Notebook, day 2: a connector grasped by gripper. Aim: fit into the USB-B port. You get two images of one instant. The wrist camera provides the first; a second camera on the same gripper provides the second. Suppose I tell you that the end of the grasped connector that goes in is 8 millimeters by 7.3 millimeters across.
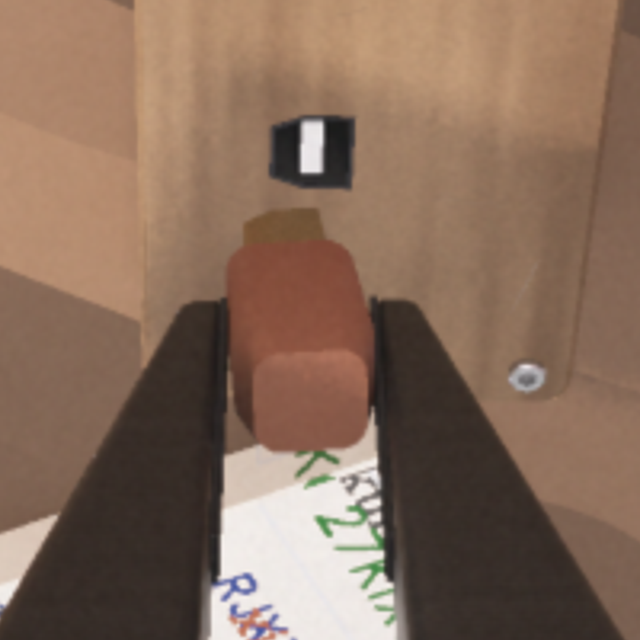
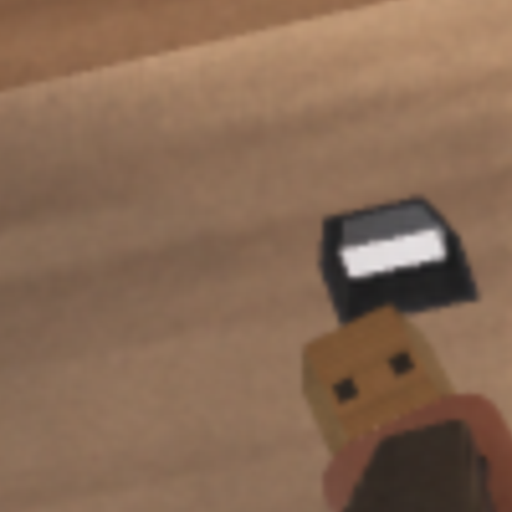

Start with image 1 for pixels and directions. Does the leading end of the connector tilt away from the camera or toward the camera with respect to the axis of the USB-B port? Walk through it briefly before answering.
If it were straight, the connector would be seen about 40° from end-on
It's seen about 21° from end-on
Its tail end leans 40 - 21 = 19° toward the camera, so its leading end points away from the camera
So: Away

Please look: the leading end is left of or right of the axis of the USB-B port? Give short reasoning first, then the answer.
Leading end at [280, 247], USB-B port at [311, 152]
Gap along the axis ≈ 15.1 mm
Pushed straight in, it lands at [281, 153]
Its miss has a component of 30.9 px left
Scale that way ≈ 9.54 px/mm
Offset = 30.9 / 9.54 = 3.2 mm
So: Left

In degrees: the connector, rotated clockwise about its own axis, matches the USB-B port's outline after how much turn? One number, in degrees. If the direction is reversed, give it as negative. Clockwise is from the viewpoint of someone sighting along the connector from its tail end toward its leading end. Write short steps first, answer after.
Across its leading end, its midline runs from [243, 249] to [318, 245]
Matched to the USB-B port, that would run from [243, 248] to [318, 247]
So it's rolled about 2° counterclockwise
So: 2

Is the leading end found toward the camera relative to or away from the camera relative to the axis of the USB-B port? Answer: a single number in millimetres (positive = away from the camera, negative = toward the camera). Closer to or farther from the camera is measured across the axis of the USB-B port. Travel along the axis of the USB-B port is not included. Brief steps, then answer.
Image 1: leading end at [280, 247], USB-B port at [311, 152]
Image 2: leading end at [364, 366], USB-B port at [392, 260]
Let g be the gap along the axis, d the offset away from image 1's camera, and s the offset to the right in image 1
s ≈ -3.2 mm
In image 1 it looks 9.1 mm out along the axis: 0.6 g + 0.8 d + 0.01 s = 9.1
In image 2 it looks -1.2 mm across the axis (right is positive): -0.93 d + 0.37 s = -1.2
Solving: g = 15.2 mm, d = 0.0 mm
So: 0.0
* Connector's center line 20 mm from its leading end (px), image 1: [297, 332]
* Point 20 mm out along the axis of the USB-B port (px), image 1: [314, 281]
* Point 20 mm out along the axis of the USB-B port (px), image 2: [378, 460]
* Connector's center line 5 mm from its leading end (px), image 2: [389, 415]
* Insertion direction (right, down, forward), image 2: [0.02, -0.47, 0.88]
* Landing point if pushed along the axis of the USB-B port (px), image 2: [375, 221]
